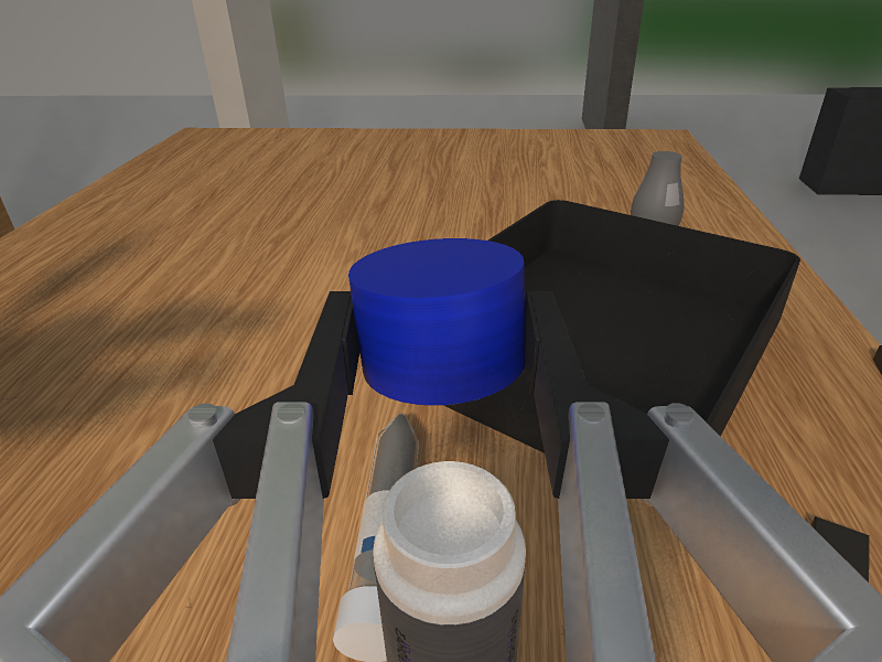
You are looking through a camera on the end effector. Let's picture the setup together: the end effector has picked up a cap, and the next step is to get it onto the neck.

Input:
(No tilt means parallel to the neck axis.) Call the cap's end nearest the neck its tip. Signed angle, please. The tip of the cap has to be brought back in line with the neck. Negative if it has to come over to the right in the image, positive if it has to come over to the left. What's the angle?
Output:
3°

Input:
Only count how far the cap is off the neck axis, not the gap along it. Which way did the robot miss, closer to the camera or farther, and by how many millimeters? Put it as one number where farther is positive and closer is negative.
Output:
+16 mm

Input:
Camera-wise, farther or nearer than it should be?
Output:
Farther

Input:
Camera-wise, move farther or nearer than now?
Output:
Nearer

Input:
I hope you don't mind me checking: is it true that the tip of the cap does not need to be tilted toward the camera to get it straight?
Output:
Yes

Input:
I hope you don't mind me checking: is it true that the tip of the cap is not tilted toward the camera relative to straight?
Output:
No

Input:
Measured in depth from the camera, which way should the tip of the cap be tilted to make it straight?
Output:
Away from the camera
